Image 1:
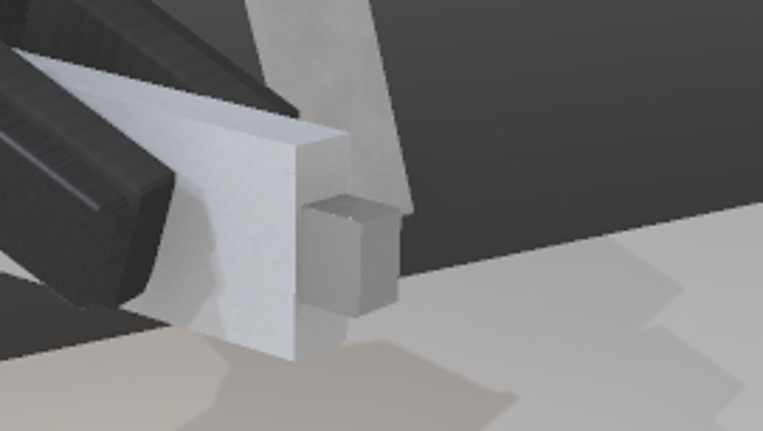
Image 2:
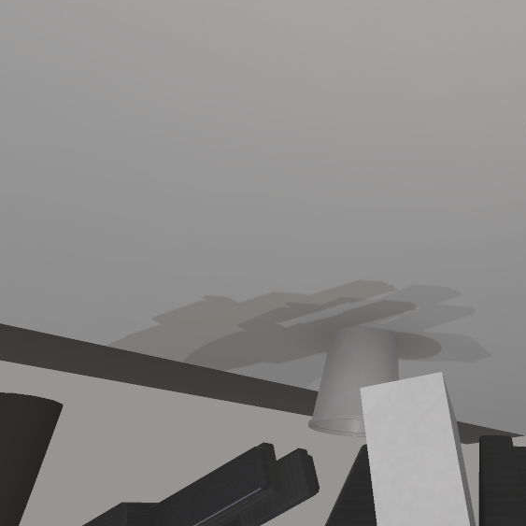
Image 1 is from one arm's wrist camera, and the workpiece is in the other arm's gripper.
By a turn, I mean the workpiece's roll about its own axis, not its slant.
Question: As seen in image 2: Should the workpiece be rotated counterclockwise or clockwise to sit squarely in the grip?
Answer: clockwise
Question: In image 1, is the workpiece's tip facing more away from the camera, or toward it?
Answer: toward
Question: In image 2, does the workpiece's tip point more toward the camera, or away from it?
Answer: away
